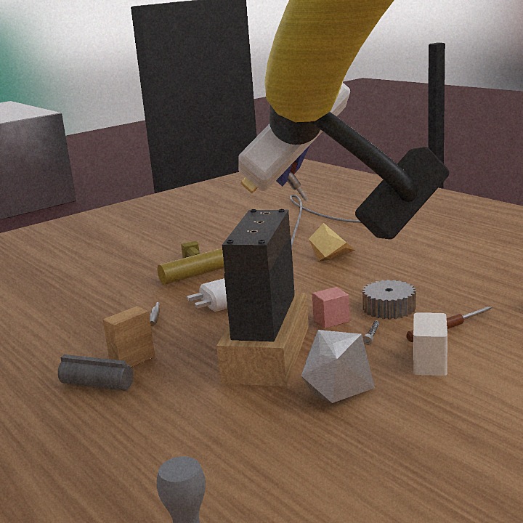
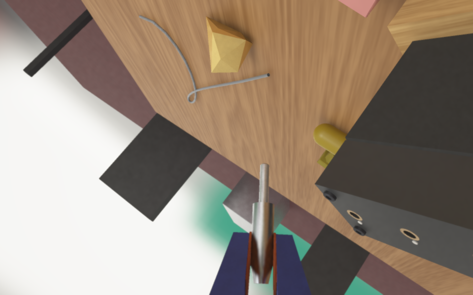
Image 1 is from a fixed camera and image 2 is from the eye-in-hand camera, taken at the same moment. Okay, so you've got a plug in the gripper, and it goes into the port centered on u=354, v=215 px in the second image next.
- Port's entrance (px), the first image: x=266, y=213
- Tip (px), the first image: x=306, y=199
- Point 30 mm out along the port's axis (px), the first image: x=264, y=181
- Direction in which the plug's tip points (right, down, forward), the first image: [0.53, 0.64, 0.56]
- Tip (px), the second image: x=264, y=164
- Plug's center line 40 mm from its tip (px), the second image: x=261, y=258
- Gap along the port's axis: 4 mm
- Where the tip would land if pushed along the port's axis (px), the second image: x=270, y=157
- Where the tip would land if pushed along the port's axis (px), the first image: x=306, y=203
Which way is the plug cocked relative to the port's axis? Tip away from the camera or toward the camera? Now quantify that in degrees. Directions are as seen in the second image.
Away, 2°
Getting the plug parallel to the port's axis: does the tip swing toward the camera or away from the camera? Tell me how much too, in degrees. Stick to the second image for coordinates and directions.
Toward, 2°
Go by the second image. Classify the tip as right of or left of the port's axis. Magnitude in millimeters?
Left, 43 mm
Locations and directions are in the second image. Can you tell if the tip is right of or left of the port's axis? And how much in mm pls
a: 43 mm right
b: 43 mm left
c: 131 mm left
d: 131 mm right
b
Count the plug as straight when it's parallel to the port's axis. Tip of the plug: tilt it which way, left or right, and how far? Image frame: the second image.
34° to the right
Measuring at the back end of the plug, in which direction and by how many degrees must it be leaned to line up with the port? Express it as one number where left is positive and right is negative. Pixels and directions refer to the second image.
+34°
